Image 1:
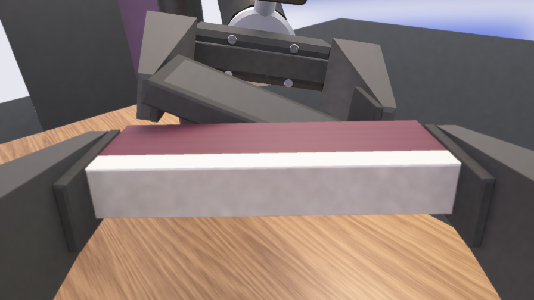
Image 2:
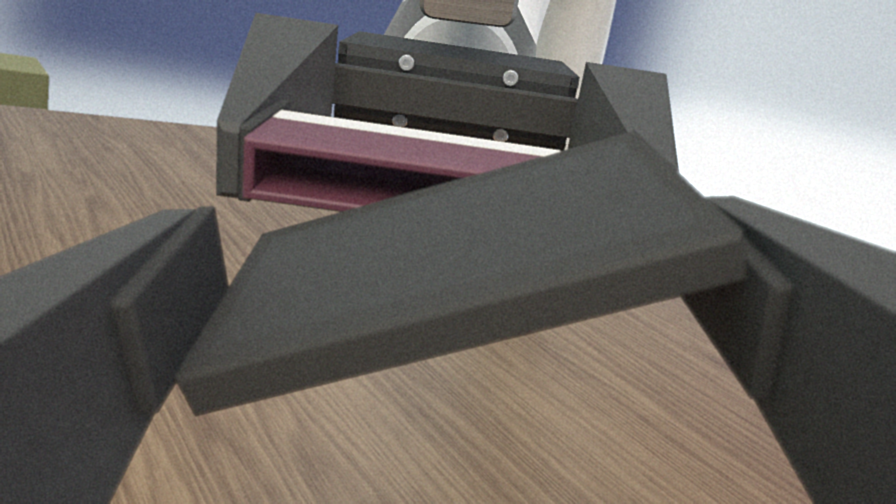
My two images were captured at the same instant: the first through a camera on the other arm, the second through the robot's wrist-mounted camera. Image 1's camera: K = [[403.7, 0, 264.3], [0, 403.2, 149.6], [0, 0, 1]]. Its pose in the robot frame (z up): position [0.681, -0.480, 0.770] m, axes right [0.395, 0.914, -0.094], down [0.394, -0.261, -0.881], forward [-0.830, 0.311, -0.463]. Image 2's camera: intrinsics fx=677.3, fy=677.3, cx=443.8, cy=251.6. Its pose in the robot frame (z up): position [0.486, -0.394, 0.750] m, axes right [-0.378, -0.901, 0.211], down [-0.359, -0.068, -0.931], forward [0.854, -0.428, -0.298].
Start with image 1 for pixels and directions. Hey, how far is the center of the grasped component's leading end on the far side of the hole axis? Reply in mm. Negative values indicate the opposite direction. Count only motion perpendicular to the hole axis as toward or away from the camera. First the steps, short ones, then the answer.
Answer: Image 1: leading end at [269, 140], hole at [271, 142]
Image 2: leading end at [447, 198], hole at [445, 197]
Let g be the gap along the axis, d the offset away from image 1's camera, and s the offset to the right in image 1
s ≈ -0.4 mm
In image 1 it looks 0.6 mm out along the axis: 0.37 g - 0.93 d = 0.6
In image 2 it looks 0.1 mm out along the axis: 0.3 g + 0.95 d - 0.04 s = 0.1
Solving: g = 1.0 mm, d = -0.2 mm
So: -0.2
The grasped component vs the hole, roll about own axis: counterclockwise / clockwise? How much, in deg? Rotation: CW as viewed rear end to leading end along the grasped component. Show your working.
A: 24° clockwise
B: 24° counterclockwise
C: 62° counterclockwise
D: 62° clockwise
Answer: Across its leading end, its midline runs from [146, 93] to [381, 183]
Matched to the hole, that would run from [141, 144] to [396, 136]
So it's rolled about 24° counterclockwise
So: B
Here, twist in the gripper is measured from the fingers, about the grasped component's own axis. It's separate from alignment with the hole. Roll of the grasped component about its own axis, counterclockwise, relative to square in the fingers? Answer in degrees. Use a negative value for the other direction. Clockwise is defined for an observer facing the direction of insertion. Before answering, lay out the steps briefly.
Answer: Across its leading end, its midline runs from [146, 93] to [381, 183]
Square in the fingers, that would run from [140, 124] to [392, 156]
So it's rolled about 15° counterclockwise
So: 15
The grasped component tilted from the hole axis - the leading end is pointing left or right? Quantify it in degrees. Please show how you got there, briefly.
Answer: Leading end at [269, 140]
30 mm back along its center line: [266, 109]
If it were straight, that would be at [269, 107]
The difference has a component of 3.4 px left
At about 3.03 px/mm, that's 3.4 / 3.03 = 1.1 mm
Its rear end leans asin(1.1 / 30) = 2° that way, so its leading end points right
So: right, 2°
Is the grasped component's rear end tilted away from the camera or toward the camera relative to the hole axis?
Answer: away
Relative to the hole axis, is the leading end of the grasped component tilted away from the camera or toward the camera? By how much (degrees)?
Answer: toward, 2°
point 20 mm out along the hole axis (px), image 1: [271, 118]
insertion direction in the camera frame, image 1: [-0.01, 0.39, -0.92]
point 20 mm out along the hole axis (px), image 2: [441, 237]
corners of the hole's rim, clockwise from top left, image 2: [253, 149], [640, 205], [630, 244], [252, 190]
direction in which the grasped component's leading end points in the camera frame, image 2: [0.00, -0.41, 0.91]
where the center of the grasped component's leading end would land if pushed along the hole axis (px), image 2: [448, 197]
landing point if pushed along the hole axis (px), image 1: [269, 142]
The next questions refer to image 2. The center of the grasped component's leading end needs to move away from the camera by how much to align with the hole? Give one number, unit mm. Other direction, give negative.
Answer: 0.2
